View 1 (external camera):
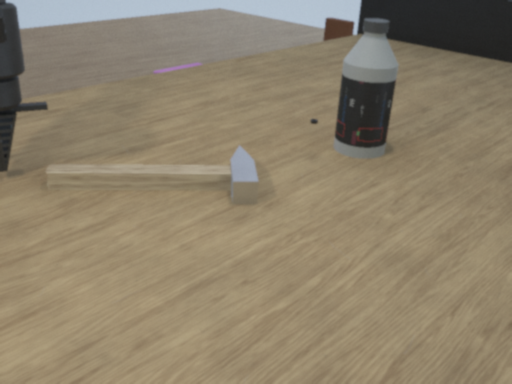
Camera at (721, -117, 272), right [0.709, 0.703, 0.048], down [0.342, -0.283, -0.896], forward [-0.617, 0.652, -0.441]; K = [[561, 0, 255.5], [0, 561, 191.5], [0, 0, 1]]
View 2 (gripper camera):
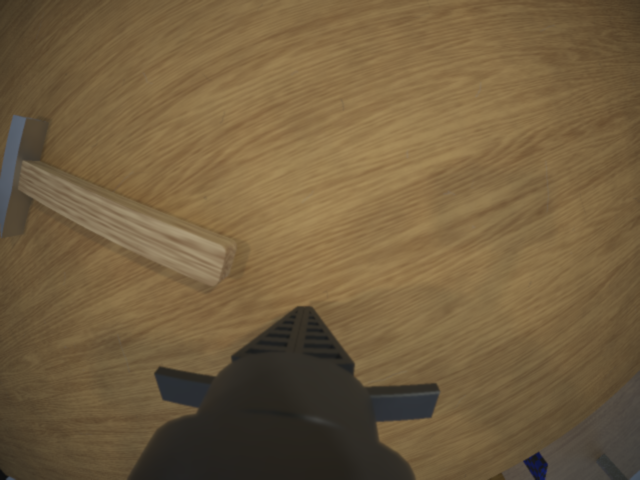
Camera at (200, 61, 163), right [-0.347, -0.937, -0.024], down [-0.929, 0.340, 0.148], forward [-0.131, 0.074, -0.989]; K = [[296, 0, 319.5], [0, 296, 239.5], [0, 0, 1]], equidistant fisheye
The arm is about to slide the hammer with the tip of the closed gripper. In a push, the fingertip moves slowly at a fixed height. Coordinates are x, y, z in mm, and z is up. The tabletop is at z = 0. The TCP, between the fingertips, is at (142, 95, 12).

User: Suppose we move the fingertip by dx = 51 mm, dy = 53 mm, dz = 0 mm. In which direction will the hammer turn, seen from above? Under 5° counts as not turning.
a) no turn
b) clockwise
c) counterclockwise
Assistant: a

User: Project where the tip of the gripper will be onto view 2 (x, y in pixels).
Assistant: (186, 264)
